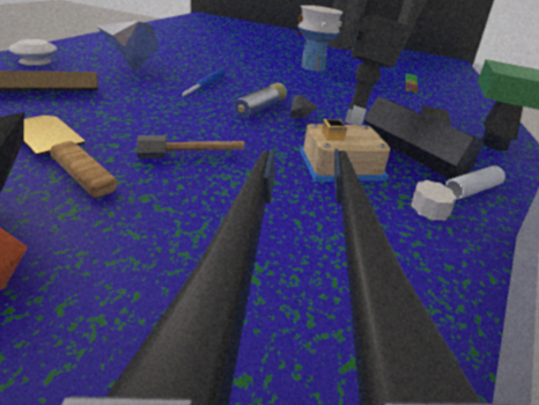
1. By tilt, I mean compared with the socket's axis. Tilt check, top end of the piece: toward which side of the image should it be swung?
Left
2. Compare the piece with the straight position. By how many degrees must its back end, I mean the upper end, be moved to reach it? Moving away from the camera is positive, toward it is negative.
-20°
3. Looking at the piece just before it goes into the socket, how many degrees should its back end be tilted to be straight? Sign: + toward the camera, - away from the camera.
+20°
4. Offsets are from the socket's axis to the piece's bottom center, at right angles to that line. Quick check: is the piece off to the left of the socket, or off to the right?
It's off to the right.
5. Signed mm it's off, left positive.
-12.0 mm
